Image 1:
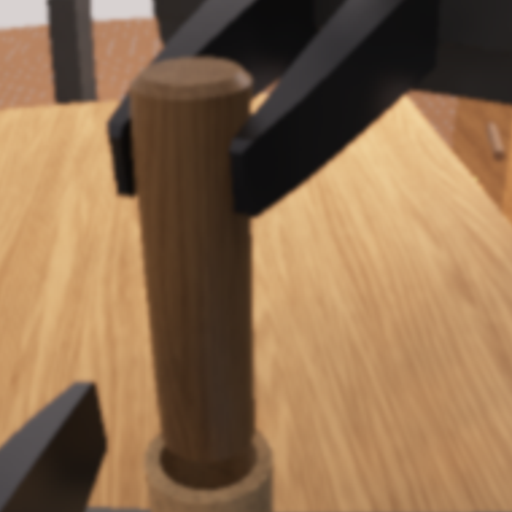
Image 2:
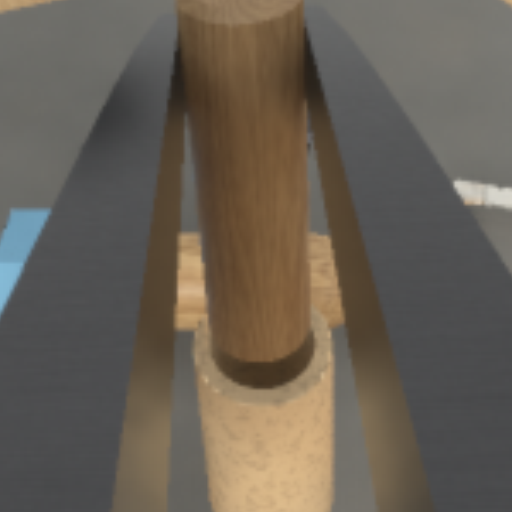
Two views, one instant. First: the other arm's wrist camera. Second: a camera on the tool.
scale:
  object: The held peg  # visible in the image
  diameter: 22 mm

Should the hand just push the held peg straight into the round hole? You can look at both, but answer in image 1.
Yes. It's lined up and straight, so push it straight in.
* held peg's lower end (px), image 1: (208, 435)
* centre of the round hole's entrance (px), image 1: (208, 456)
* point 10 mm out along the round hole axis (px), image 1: (205, 423)
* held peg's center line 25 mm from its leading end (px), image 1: (202, 346)
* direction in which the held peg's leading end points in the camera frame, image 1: [-0.03, 0.84, 0.55]
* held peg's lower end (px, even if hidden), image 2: (259, 323)
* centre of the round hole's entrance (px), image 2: (262, 341)
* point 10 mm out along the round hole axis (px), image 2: (260, 309)
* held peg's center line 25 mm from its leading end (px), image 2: (254, 238)
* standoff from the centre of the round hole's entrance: 6 mm
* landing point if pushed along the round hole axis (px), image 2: (261, 342)
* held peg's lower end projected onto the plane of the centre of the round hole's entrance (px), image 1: (210, 455)
